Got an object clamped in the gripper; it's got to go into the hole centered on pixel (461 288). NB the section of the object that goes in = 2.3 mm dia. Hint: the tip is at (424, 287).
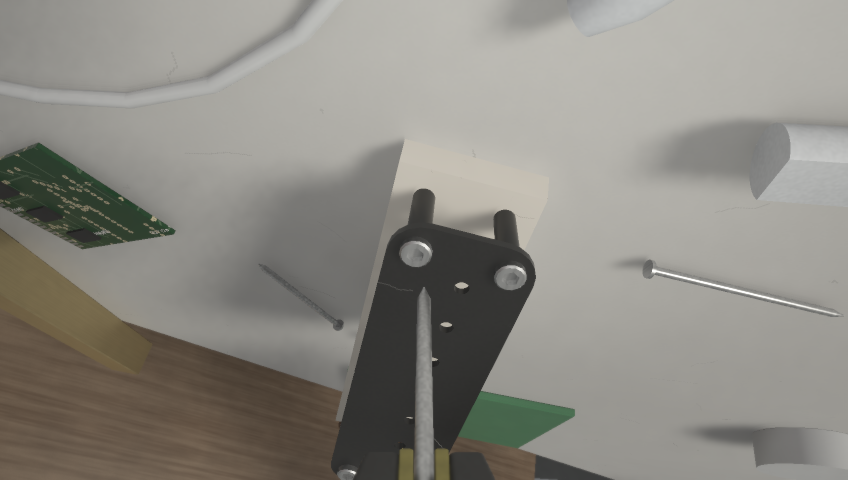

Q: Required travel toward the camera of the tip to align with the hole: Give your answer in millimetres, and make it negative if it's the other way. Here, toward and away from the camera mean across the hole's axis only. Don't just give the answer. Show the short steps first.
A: Tip at (424, 287), hole at (461, 288)
Gap along the axis ≈ 9.7 mm
Pushed straight in, it lands at (428, 254)
Its miss has a component of 31.2 px toward the camera
Scale that way ≈ 4.02 px/mm
Offset = 31.2 / 4.02 = 7.8 mm
Final answer: -7.8

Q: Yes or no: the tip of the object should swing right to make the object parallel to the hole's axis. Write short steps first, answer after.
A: Tip at (424, 287)
30 mm back along its center line: (424, 431)
If it were straight, that would be at (405, 444)
The difference has a component of 18.3 px right
At about 8.08 px/mm, that's 18.3 / 8.08 = 2.3 mm
Its back end leans asin(2.3 / 30) = 4° that way, so its tip points left
Final answer: yes

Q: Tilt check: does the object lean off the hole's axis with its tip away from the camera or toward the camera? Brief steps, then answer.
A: If it were straight, the object would be seen about 41° from end-on
It's seen about 36° from end-on
Its back end leans 41 - 36 = 5° toward the camera, so its tip points away from the camera
Final answer: away

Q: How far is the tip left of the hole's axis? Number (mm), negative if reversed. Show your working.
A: Tip at (424, 287), hole at (461, 288)
Gap along the axis ≈ 9.7 mm
Pushed straight in, it lands at (428, 254)
Its miss has a component of 35.9 px left
Scale that way ≈ 5.15 px/mm
Offset = 35.9 / 5.15 = 7.0 mm
Final answer: 7.0
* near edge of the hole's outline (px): (462, 282)
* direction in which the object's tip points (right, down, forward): [0.00, -0.50, 0.86]
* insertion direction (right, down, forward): [0.08, -0.57, 0.82]
